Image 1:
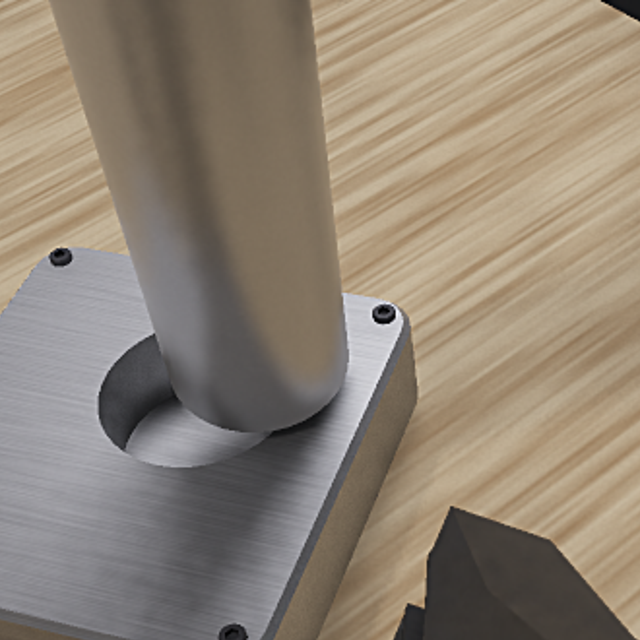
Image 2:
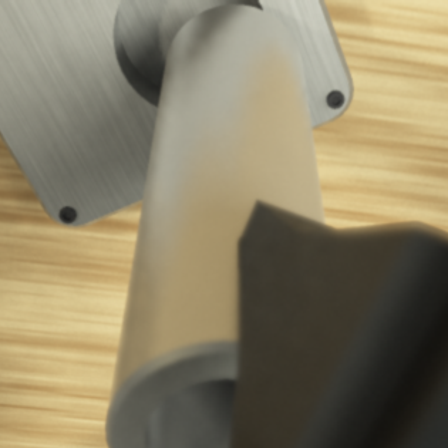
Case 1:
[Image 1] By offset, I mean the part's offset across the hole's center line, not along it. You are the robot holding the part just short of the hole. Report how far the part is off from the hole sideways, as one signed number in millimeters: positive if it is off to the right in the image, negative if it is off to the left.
+12.0 mm

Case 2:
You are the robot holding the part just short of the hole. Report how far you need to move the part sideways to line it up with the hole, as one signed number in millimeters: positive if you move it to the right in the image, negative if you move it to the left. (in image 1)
-12.0 mm

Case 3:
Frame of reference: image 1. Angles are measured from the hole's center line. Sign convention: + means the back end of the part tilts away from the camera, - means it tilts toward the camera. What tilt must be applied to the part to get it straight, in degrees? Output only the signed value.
+7
